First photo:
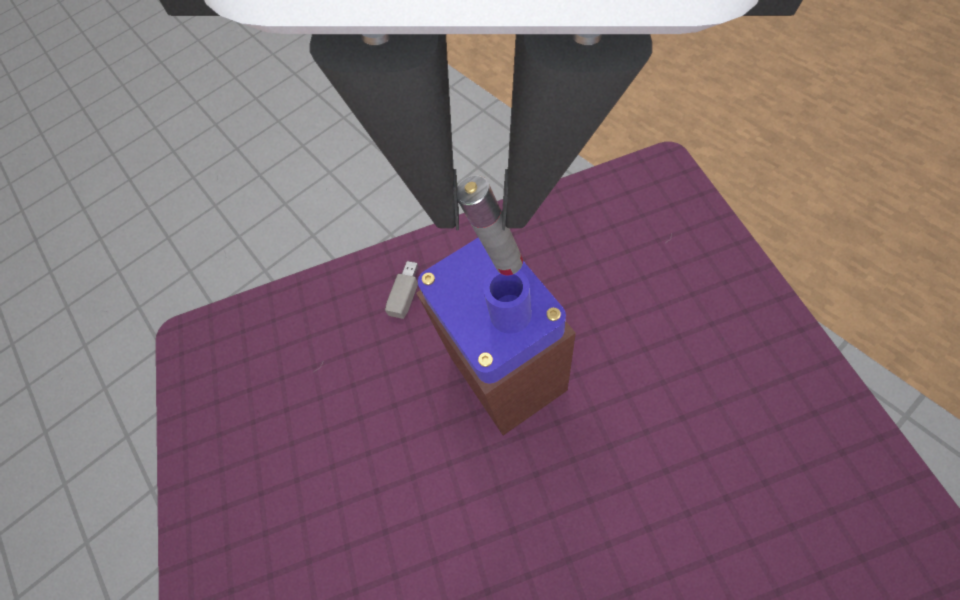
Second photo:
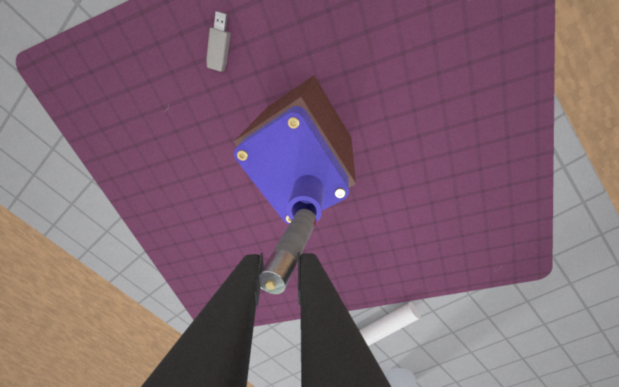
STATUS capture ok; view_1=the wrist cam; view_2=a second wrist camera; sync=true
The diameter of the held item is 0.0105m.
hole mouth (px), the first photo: (506, 287)
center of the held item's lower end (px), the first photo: (509, 263)
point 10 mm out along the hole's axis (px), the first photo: (504, 274)
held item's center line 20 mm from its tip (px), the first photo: (494, 233)
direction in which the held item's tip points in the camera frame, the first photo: [0.30, 0.42, 0.85]
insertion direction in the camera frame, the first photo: [0.12, 0.44, 0.89]
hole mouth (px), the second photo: (304, 211)
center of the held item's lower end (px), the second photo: (305, 218)
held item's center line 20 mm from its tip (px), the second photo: (292, 243)
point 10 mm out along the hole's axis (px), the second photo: (301, 222)
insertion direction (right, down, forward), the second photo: [0.09, -0.47, 0.88]
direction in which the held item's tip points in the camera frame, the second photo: [0.27, -0.45, 0.85]
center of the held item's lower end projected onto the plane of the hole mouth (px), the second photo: (308, 205)
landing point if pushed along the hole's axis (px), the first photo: (511, 278)

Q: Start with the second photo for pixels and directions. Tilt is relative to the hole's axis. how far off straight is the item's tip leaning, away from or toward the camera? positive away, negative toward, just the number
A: -2°

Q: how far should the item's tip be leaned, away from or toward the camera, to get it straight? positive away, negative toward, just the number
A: +2°

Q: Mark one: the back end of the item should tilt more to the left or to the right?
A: right

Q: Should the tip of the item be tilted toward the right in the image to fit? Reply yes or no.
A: no

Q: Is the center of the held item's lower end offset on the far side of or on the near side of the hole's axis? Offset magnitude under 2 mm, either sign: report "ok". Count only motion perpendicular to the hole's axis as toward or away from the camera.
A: near side

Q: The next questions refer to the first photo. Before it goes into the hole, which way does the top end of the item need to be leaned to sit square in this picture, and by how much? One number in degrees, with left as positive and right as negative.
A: -10°
